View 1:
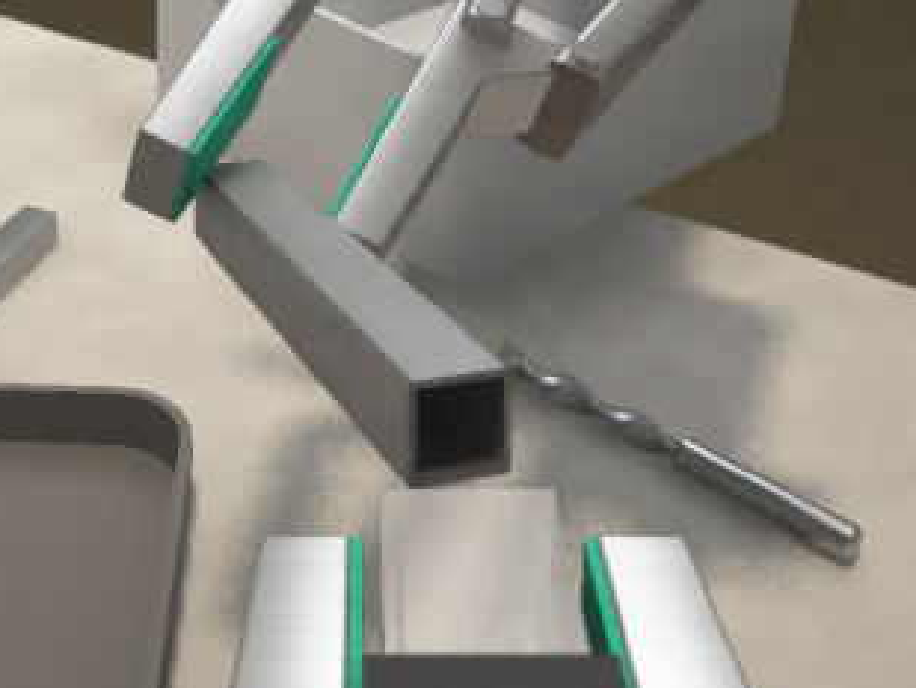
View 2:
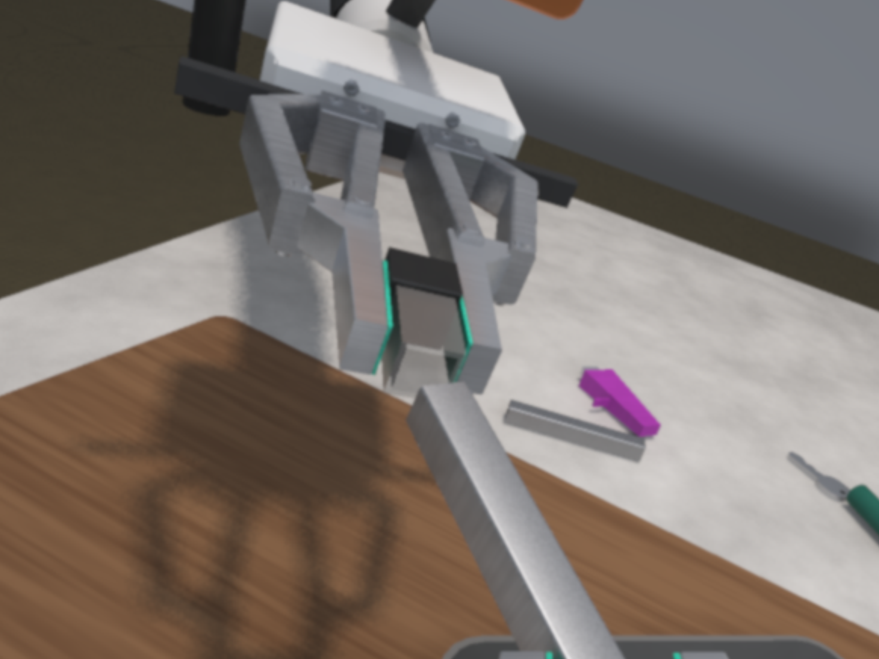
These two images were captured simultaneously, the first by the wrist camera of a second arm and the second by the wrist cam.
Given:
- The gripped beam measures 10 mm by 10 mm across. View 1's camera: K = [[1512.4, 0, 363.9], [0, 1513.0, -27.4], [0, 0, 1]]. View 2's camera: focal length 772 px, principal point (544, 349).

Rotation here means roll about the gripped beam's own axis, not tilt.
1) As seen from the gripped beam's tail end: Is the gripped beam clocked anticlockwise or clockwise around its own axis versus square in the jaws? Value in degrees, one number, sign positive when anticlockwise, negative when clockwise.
-27

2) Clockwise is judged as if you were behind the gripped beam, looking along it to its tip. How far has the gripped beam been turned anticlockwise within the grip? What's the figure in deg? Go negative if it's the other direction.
-27
